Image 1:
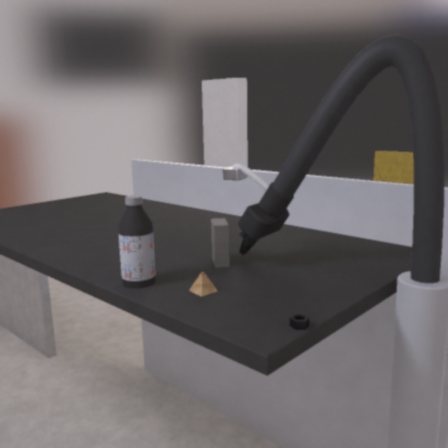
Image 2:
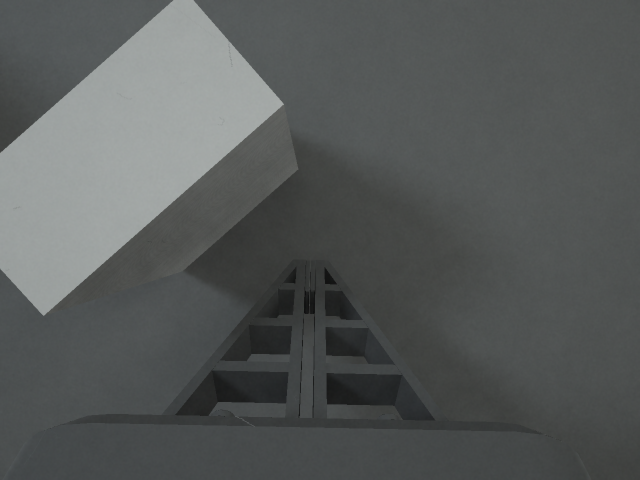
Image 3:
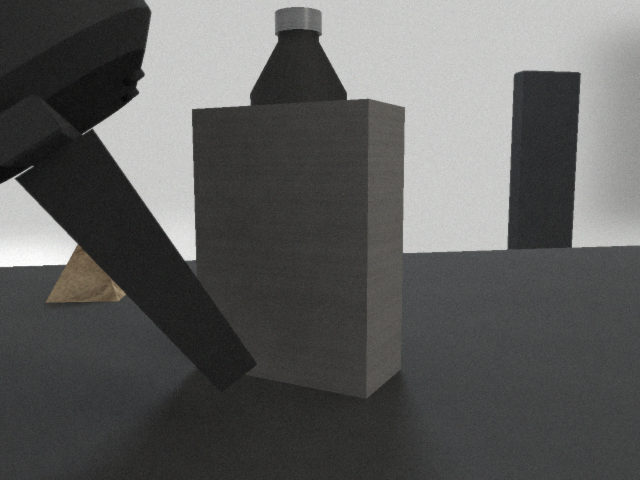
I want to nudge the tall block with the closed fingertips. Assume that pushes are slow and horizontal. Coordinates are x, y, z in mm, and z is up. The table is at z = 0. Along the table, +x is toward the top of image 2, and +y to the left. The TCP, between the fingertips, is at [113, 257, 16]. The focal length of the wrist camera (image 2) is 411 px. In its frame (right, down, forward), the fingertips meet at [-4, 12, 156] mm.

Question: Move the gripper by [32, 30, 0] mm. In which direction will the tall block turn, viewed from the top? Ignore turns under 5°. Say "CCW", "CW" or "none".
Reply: CCW

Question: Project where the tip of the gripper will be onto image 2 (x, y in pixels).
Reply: [230, 186]
